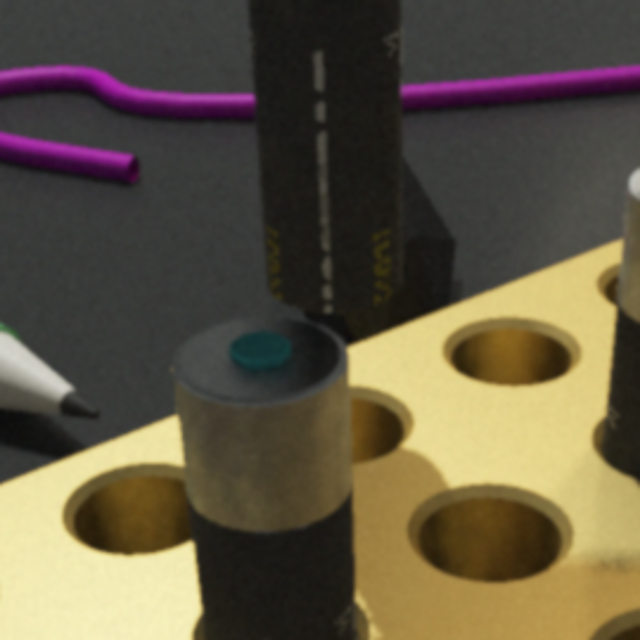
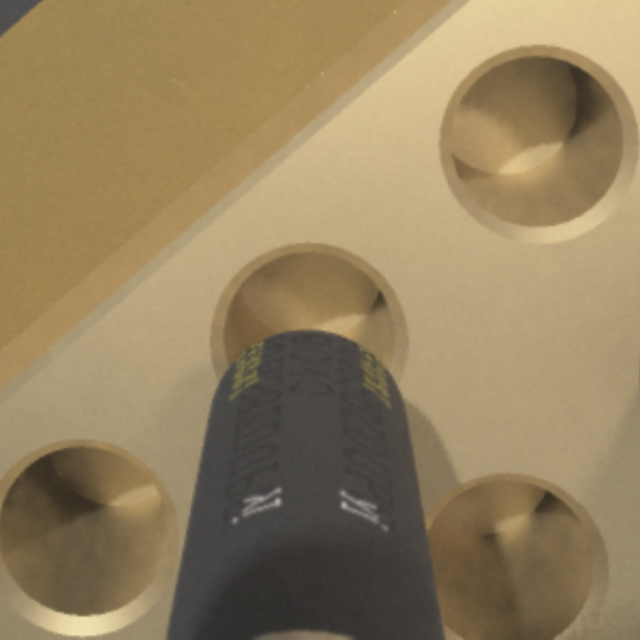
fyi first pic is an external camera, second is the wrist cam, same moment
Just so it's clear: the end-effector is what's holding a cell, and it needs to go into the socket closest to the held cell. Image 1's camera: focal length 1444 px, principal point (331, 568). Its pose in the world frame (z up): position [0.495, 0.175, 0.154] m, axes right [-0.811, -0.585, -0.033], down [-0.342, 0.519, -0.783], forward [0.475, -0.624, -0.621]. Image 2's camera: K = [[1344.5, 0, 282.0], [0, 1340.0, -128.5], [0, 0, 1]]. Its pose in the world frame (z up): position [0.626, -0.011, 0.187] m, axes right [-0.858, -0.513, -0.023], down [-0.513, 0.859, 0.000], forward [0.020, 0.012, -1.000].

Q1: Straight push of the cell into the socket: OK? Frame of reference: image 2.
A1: Yes. It's lined up and straight, so push it straight in.
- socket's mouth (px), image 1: (339, 423)
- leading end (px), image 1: (334, 282)
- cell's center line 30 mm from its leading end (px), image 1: (326, 58)
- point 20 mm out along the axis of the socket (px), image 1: (335, 298)
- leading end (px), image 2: (307, 427)
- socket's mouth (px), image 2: (309, 341)
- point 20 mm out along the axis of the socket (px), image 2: (308, 416)
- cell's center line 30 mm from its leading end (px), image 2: (305, 605)
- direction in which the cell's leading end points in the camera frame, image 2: [0.02, 0.00, 1.00]
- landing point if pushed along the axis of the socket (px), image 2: (308, 341)
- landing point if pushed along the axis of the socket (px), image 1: (339, 423)

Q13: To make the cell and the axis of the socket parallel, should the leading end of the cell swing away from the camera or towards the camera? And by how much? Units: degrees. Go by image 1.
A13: 0°

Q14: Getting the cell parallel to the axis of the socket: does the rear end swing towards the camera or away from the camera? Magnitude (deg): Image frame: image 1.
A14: 0°

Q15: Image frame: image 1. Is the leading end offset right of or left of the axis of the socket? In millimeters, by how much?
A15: 0.0 mm
